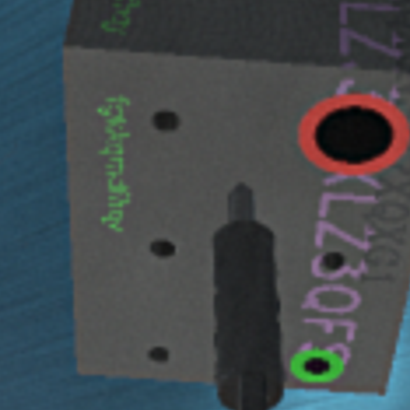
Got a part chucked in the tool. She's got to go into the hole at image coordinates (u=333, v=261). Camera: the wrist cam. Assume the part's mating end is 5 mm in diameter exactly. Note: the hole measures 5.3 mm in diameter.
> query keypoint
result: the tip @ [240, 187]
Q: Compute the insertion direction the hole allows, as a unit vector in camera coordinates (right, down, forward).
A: [0.04, -0.69, 0.73]
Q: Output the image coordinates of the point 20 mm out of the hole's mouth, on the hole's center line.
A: [334, 340]
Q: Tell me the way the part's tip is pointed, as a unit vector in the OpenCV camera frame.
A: [-0.04, -0.66, 0.75]
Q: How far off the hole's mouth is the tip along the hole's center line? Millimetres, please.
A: 5.0 mm
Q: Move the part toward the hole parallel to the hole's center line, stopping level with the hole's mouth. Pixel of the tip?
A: [242, 169]
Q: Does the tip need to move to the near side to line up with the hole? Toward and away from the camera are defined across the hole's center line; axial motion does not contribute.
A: no
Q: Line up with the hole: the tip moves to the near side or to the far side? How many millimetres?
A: 24.8 mm to the far side
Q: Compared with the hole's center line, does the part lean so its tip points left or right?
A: left
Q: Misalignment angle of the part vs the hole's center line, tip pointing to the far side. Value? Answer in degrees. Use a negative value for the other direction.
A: 2.5
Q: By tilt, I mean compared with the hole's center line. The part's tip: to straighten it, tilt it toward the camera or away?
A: Toward, by 2.5°.
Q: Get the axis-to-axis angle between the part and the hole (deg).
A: 5.1
